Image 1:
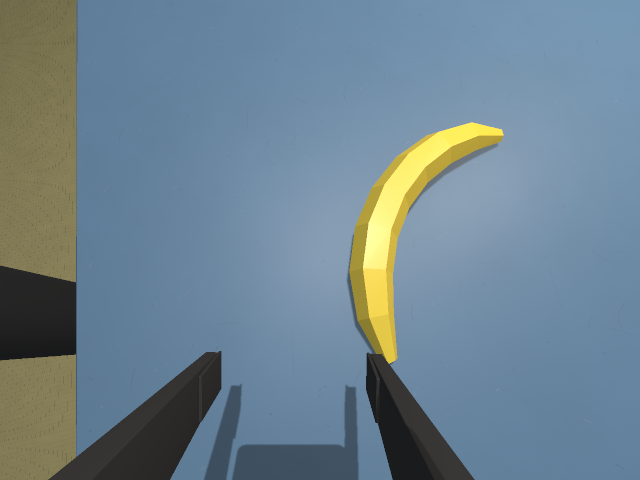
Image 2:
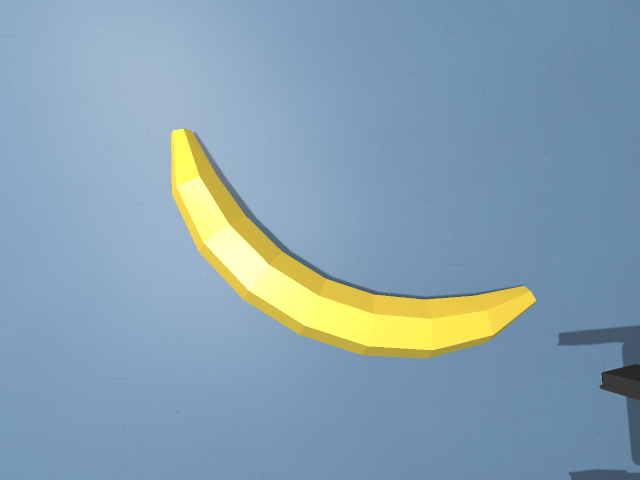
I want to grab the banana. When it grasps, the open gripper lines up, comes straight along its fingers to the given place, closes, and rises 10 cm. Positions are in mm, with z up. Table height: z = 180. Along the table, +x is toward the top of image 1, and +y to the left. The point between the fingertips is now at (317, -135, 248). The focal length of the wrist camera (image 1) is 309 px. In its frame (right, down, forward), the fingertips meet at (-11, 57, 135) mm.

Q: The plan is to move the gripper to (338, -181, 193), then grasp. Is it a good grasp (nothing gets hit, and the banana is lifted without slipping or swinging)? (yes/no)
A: no

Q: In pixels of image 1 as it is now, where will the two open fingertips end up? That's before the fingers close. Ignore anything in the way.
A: (325, 324) and (425, 325)

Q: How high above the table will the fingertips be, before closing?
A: 13 mm
